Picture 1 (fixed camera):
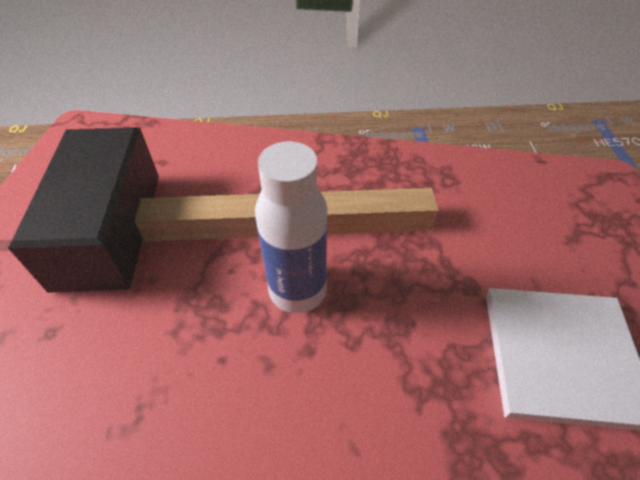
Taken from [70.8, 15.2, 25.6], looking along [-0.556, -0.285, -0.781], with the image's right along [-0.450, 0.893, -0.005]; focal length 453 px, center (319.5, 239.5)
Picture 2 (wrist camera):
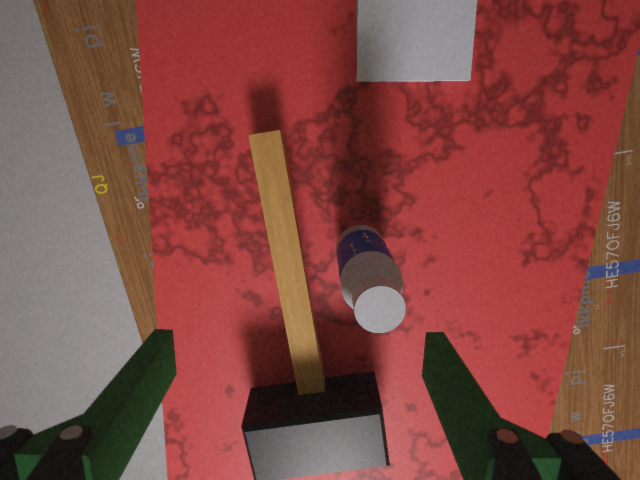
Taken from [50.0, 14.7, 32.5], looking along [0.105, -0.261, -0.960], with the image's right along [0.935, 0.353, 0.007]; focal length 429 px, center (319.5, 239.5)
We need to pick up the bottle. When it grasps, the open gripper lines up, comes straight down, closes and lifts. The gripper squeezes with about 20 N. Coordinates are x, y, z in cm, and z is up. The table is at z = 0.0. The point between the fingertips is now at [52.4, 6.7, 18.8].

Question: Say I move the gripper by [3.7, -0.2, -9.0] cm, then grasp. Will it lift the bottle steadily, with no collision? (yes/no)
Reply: yes

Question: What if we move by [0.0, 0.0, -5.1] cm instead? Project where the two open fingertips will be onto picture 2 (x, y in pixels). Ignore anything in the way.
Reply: [208, 295] and [398, 297]

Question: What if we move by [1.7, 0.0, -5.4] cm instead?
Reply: [244, 303] and [428, 305]
